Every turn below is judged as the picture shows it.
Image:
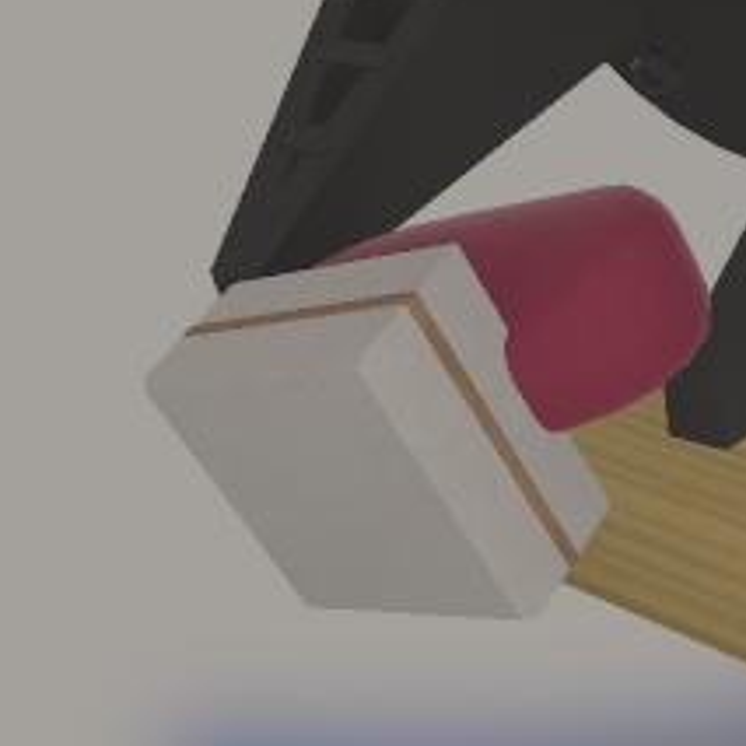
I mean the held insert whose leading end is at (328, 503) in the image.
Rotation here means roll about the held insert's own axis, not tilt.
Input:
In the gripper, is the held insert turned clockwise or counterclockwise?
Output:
counterclockwise
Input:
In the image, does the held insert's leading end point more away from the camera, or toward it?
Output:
toward
